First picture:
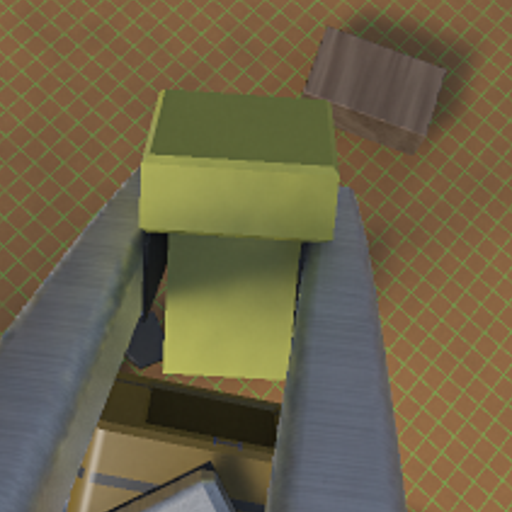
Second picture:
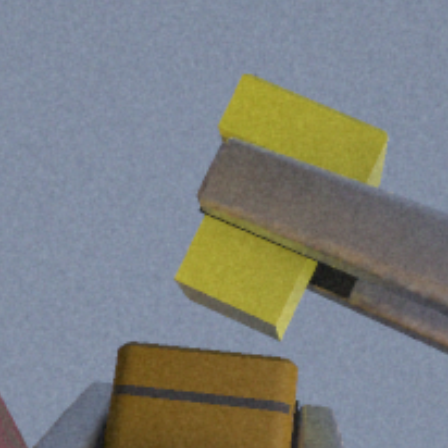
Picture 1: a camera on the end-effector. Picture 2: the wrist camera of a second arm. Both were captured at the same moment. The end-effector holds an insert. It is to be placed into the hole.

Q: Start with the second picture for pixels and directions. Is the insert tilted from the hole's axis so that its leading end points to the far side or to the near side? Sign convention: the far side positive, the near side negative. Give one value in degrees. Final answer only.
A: 11
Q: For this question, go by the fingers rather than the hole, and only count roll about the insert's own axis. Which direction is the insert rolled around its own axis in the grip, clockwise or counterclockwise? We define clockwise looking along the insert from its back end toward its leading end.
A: Counterclockwise
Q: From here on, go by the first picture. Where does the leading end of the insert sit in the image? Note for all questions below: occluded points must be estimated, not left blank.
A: x=229, y=341
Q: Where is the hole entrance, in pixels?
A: x=213, y=414
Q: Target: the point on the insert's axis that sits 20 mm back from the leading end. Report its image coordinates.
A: x=236, y=235
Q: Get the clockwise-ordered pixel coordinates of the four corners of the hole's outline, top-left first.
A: x=152, y=383, x=273, y=407, x=281, y=448, x=146, y=421
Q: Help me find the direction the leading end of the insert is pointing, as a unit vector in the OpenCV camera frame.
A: [-0.08, 0.92, 0.40]
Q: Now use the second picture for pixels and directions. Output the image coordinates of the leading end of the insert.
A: x=229, y=311
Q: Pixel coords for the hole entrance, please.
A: x=212, y=377
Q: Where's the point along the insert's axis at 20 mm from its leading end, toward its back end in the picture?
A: x=274, y=216
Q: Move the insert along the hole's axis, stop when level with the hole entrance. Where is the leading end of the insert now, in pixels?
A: x=220, y=378
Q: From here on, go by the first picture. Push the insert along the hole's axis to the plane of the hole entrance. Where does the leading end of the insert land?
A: x=212, y=416
